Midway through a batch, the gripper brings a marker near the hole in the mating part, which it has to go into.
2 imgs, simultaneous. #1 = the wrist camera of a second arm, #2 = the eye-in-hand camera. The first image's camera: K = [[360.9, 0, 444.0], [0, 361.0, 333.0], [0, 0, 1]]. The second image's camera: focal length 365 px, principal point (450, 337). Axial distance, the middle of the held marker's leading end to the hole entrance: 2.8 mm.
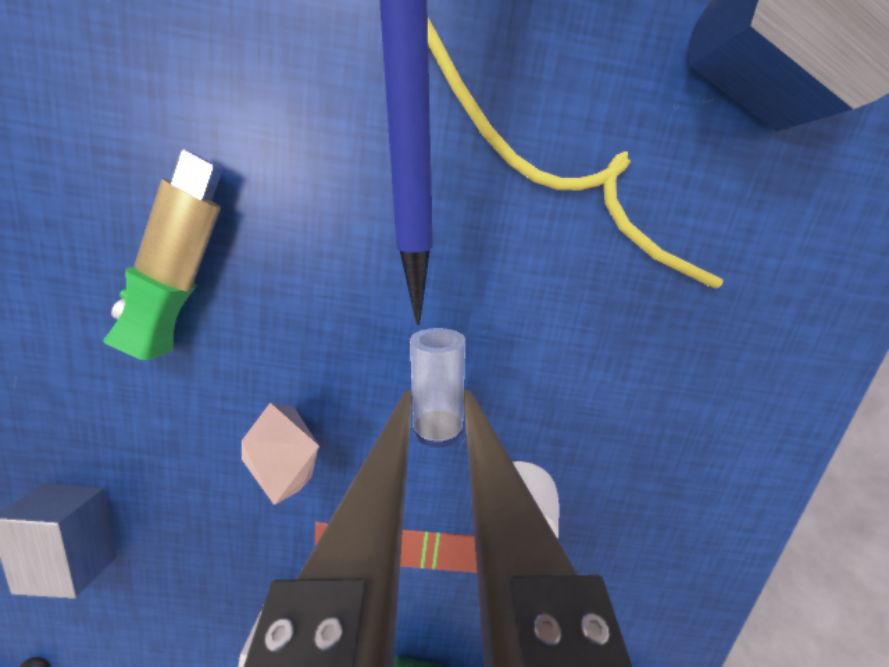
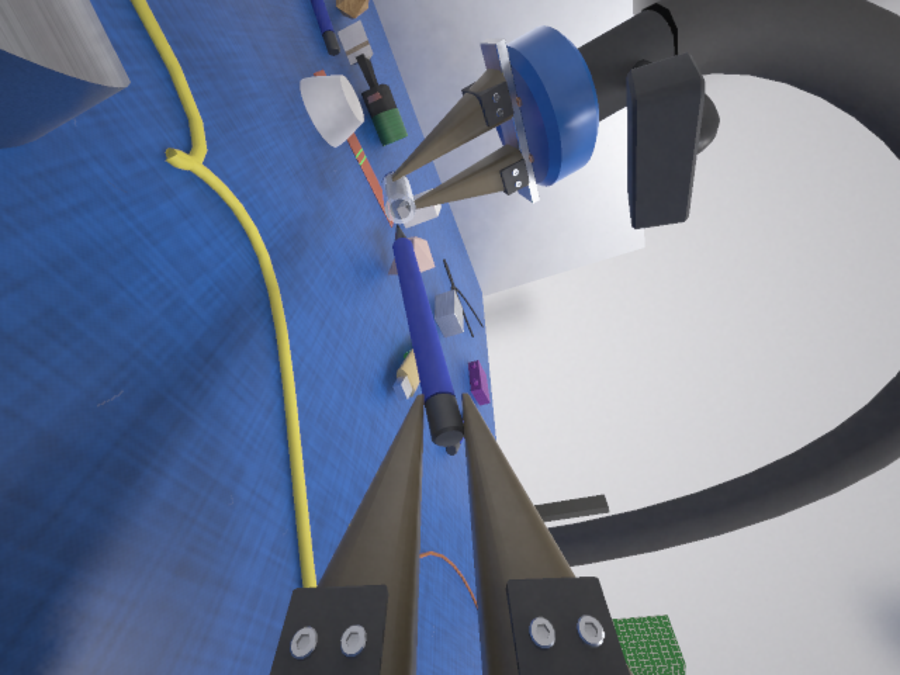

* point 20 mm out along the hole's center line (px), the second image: (403, 224)
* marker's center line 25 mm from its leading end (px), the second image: (402, 245)
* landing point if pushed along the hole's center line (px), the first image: (418, 332)
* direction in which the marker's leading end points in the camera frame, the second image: [-0.21, -0.68, 0.70]
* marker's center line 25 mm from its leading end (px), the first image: (414, 252)
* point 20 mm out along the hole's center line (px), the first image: (437, 281)
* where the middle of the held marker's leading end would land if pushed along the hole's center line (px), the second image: (397, 222)
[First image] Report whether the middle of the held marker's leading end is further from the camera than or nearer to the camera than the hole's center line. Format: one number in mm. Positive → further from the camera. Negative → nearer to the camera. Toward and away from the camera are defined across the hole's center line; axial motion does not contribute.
6
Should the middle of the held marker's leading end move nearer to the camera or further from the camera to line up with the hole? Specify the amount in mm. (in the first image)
6 mm nearer
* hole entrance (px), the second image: (400, 209)
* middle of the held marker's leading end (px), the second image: (397, 225)
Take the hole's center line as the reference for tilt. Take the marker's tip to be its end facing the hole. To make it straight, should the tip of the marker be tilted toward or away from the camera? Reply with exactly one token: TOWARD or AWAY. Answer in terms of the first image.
TOWARD
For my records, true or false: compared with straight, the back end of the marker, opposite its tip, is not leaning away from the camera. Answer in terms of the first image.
True
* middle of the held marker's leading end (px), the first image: (418, 324)
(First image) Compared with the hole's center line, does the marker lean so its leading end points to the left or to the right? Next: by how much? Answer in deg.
1° right
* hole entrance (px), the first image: (437, 339)
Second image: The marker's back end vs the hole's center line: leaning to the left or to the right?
right
